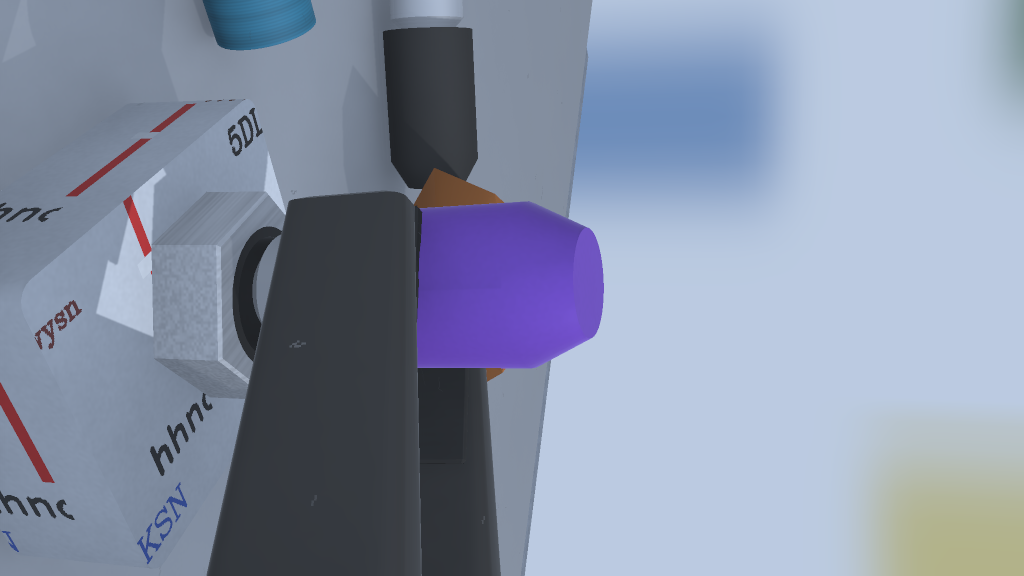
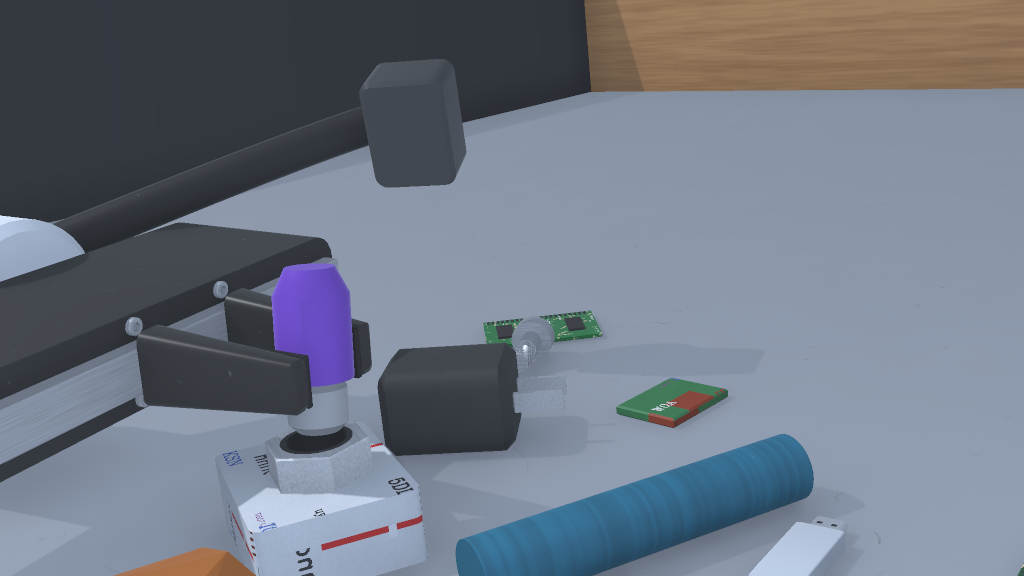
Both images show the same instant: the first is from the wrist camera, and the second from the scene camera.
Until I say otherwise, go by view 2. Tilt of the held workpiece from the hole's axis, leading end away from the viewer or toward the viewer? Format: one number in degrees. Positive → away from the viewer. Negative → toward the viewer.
-5.7
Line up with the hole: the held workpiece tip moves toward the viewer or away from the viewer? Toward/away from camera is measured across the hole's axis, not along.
toward
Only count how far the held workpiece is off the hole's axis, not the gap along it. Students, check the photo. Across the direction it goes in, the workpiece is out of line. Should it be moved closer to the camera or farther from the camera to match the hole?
Closer
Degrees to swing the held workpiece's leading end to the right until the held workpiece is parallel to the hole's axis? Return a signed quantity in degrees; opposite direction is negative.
4.9
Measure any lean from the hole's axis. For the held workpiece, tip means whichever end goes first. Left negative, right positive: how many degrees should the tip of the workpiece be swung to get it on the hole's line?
4.9°
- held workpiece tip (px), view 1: (278, 292)
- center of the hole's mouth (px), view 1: (270, 296)
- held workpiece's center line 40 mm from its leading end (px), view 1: (564, 283)
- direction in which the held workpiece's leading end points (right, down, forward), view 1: [-0.94, 0.03, 0.35]
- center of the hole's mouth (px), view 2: (316, 438)
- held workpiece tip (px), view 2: (319, 429)
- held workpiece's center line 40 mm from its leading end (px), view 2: (310, 278)
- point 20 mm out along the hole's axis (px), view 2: (305, 366)
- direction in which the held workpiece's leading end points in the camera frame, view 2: [0.03, 0.99, 0.16]
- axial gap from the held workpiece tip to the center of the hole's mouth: 2.0 mm
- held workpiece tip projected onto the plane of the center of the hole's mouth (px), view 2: (320, 436)
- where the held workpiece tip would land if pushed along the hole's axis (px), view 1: (264, 292)
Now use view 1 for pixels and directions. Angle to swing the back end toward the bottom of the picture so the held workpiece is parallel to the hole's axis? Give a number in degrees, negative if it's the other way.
2.3
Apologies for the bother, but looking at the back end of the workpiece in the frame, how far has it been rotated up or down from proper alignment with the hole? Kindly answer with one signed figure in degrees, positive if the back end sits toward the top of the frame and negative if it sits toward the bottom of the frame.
+2.3°
